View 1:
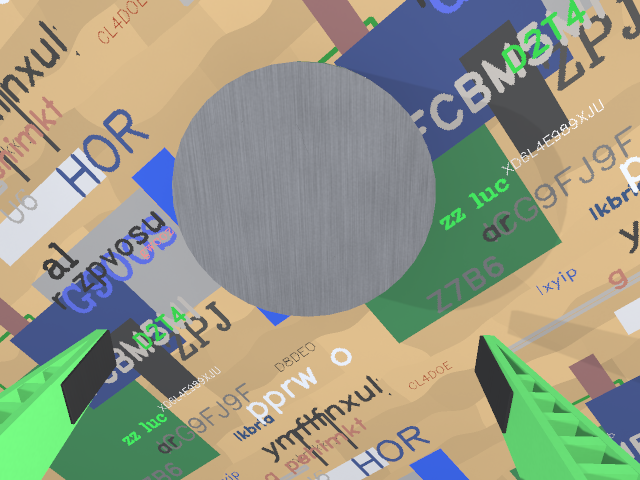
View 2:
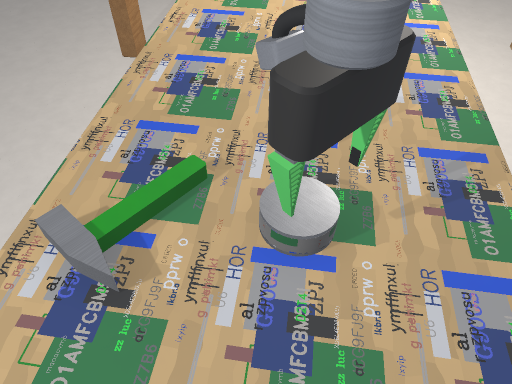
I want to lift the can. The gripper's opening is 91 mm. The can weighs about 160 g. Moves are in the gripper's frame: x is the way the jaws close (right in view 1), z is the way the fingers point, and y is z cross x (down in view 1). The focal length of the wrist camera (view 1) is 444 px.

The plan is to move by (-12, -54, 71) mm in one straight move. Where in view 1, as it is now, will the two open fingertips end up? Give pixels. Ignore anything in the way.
(145, 100) and (401, 99)

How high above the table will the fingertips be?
9 mm

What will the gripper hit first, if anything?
The can

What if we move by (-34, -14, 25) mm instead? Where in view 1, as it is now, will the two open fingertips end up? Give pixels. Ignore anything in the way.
(31, 255) and (338, 258)

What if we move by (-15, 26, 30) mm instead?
(123, 357) and (393, 361)

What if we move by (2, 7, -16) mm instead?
(94, 418) and (503, 426)

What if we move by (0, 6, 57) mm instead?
(186, 270) and (429, 273)

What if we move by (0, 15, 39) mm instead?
(173, 317) and (437, 321)

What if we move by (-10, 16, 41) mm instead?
(148, 315) and (407, 318)

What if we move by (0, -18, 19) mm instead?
(135, 253) and (466, 256)
